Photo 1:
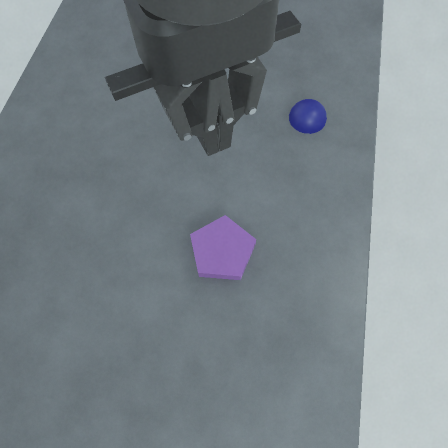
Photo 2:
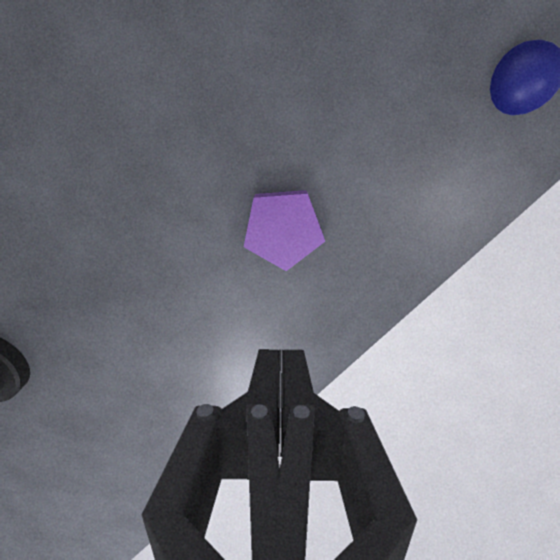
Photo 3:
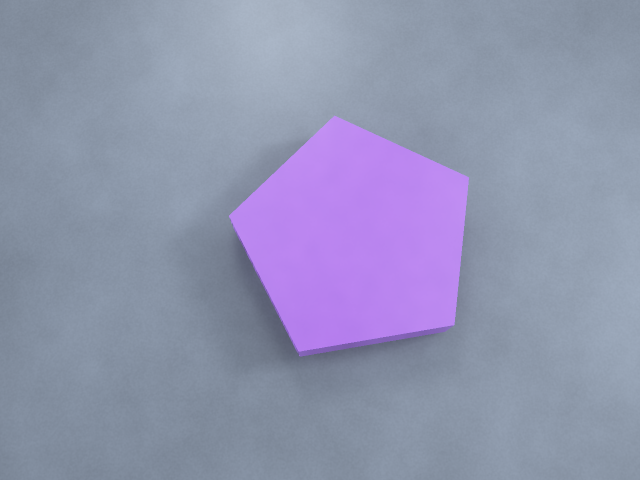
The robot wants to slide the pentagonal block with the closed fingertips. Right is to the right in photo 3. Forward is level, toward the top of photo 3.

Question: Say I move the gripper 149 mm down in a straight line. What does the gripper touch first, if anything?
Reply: Nothing
